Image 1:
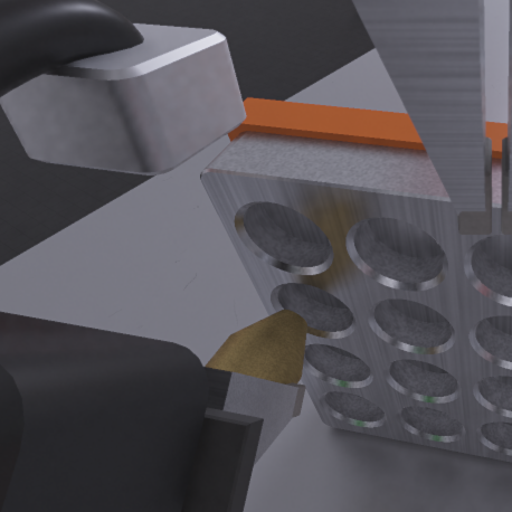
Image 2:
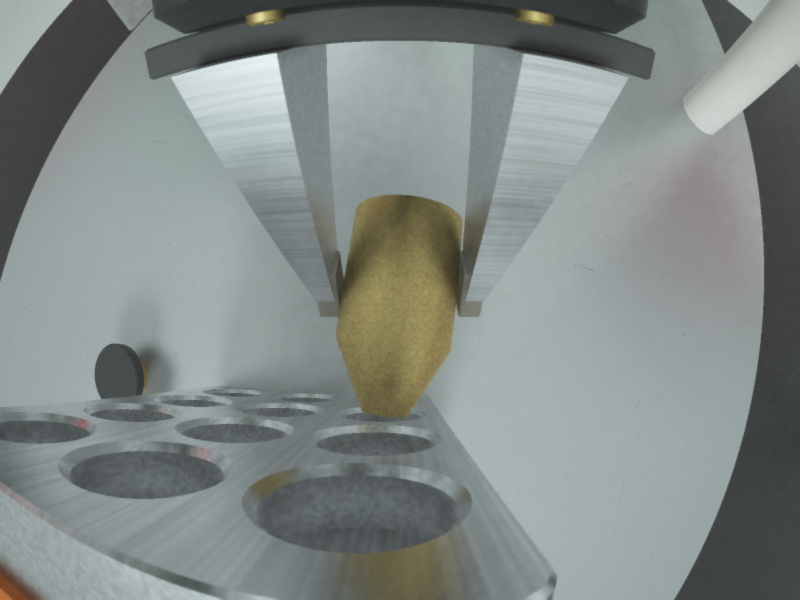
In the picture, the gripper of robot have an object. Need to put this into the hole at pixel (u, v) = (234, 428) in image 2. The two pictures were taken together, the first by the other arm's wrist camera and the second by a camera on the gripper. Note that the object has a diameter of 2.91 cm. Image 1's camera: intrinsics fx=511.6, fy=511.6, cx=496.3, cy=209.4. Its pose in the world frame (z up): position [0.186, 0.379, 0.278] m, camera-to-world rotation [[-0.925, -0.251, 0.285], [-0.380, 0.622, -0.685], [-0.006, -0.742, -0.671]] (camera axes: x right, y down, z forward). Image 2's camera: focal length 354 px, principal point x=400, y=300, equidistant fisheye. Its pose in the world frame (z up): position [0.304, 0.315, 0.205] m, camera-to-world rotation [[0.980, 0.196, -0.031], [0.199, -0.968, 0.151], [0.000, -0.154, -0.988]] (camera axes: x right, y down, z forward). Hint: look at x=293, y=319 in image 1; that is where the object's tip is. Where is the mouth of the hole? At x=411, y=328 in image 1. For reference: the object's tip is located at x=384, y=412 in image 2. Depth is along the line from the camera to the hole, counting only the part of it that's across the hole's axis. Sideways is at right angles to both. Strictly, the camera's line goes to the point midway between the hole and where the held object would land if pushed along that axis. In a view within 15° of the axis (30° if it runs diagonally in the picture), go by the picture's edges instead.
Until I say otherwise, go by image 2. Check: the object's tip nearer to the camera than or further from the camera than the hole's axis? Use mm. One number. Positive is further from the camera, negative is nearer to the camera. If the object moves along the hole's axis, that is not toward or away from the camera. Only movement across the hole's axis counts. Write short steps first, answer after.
Image 2: tip at x=384, y=412, hole at x=234, y=428
Image 1: tip at x=293, y=319, hole at x=411, y=328
Let g be the gap along the axis, d the offset away from image 2's camera, and s the offset to the right in image 2
s ≈ 40.6 mm
In image 2 it looks 2.5 mm out along the axis: 0.98 g + 0.21 d - 0.04 s = 2.5
In image 1 it looks -43.1 mm across the axis (right is positive): 0.56 d - 0.83 s = -43.1
Solving: g = 7.8 mm, d = -16.8 mm
Answer: -16.8

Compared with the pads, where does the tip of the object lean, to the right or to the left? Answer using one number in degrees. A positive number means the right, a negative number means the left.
-7

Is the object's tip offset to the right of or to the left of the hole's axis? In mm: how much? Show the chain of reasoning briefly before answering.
Tip at x=384, y=412, hole at x=234, y=428
Gap along the axis ≈ 7.8 mm
Pushed straight in, it lands at x=384, y=442
Its miss has a component of 151.0 px to the right
Scale that way ≈ 3.72 px/mm
Offset = 151.0 / 3.72 = 40.6 mm
Answer: 40.6 mm right

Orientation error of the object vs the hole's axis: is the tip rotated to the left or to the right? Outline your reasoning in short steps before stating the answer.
Tip at x=384, y=412
50 mm back along its center line: x=408, y=223
If it were straight, that would be at x=385, y=220
The difference has a component of 22.2 px to the right
At about 3.61 px/mm, that's 22.2 / 3.61 = 6.1 mm
Its back end leans asin(6.1 / 50) = 7° that way, so its tip points to the left
Answer: Left
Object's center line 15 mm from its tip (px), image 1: x=269, y=352
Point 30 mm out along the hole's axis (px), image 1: x=384, y=400
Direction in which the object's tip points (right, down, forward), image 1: [0.31, -0.65, 0.70]
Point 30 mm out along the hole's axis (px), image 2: x=234, y=324
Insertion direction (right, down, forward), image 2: [0.00, 0.99, -0.15]
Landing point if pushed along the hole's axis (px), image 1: x=303, y=303

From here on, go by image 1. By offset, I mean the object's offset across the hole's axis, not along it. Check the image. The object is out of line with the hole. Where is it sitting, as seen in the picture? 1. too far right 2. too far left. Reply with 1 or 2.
2

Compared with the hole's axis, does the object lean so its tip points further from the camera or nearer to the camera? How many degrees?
4 deg nearer
